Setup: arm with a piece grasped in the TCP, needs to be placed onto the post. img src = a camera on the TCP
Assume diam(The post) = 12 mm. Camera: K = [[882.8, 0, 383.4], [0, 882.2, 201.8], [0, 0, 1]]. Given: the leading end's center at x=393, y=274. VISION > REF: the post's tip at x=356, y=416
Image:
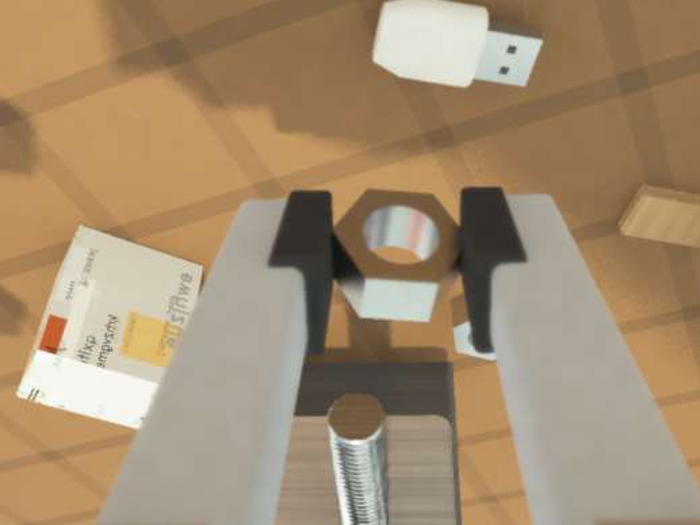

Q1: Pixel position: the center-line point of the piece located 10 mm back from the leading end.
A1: x=401, y=234
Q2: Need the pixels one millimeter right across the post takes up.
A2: 5.0
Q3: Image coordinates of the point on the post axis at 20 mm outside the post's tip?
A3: x=351, y=360
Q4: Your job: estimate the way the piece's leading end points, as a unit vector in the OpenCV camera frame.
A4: [-0.12, 0.68, 0.72]
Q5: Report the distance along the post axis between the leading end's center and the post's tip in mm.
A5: 43 mm
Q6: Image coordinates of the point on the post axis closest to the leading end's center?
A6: x=344, y=283
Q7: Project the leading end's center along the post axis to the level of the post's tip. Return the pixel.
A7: x=396, y=408
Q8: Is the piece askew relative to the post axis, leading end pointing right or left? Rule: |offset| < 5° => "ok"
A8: Left
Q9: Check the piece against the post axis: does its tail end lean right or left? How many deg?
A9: Right, 7.9°
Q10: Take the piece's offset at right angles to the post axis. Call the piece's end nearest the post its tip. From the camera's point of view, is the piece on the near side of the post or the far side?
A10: The far side.
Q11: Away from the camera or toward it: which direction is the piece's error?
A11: Away from the camera.
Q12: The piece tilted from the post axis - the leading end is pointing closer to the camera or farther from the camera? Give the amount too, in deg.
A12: Farther, 1.3°
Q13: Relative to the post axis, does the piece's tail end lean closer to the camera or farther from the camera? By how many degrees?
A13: Closer, 1.3°
